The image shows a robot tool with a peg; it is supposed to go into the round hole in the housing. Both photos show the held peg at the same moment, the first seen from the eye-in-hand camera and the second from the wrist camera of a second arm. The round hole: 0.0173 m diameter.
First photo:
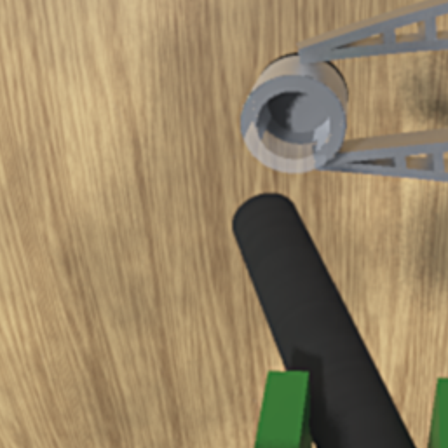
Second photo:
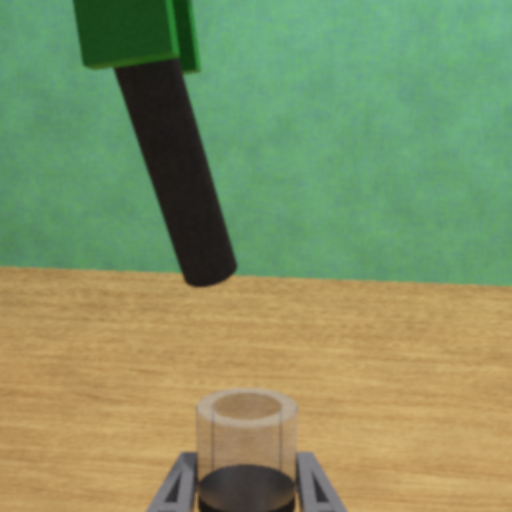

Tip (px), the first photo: x=264, y=220
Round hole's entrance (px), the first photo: x=292, y=125
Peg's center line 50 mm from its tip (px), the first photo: x=350, y=414
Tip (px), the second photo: x=210, y=271
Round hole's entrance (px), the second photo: x=246, y=405
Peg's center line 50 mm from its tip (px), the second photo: x=148, y=72
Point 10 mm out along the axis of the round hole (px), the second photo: x=246, y=366
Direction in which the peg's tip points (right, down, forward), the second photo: [0.23, 0.84, 0.49]
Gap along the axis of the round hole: 32.7 mm
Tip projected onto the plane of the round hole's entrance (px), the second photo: x=211, y=399
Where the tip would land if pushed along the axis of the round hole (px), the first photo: x=281, y=161
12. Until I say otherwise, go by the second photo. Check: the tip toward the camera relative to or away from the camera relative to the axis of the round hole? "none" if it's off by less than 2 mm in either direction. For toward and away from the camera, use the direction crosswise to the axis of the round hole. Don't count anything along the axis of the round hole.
Away
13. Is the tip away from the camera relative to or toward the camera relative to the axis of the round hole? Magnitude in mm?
Away, 4.3 mm
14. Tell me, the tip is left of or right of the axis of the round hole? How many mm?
Left, 8.7 mm
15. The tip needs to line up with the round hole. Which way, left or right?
Right
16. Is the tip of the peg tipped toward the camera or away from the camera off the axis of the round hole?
Away
